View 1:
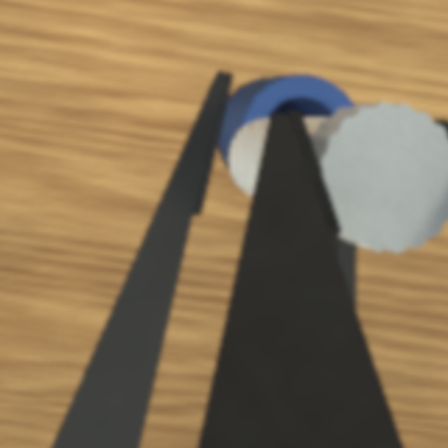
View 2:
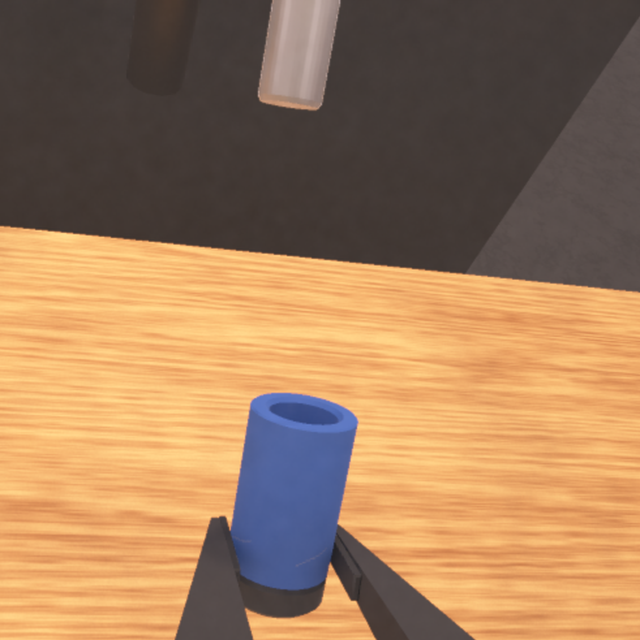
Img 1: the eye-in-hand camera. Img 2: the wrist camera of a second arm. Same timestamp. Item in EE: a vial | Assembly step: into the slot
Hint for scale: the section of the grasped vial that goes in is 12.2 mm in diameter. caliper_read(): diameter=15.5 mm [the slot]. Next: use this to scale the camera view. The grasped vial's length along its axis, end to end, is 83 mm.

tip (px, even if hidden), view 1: x=267, y=158
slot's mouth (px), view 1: x=302, y=138
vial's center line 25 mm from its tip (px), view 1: x=295, y=162
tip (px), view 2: x=288, y=105
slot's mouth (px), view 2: x=304, y=410
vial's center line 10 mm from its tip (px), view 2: x=298, y=48
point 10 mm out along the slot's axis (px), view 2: x=312, y=367
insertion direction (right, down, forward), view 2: [-0.13, 0.95, 0.29]
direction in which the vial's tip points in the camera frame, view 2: [-0.15, 0.95, 0.27]
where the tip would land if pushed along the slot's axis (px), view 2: x=241, y=411
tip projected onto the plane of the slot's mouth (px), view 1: x=222, y=146
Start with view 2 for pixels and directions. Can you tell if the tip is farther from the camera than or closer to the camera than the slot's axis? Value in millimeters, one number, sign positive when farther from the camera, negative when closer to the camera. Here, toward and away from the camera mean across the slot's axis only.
-8
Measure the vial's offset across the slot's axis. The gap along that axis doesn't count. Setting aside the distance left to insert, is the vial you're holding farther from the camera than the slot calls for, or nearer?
Nearer
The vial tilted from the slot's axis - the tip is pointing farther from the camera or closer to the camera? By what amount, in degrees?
1° closer
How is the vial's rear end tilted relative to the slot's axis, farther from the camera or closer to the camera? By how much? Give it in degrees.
1° farther
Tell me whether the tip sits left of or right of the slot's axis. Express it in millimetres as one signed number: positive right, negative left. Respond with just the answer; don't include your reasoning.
-13
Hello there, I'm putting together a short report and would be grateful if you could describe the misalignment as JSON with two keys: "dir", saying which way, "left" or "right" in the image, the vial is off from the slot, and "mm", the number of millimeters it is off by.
{"dir": "left", "mm": 13}
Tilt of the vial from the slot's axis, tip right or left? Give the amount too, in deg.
1° left
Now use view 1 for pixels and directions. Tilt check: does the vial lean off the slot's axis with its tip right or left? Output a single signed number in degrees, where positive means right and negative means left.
-1
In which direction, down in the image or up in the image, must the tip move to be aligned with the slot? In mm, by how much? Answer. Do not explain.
2 mm up
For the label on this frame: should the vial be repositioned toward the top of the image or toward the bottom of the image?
Top
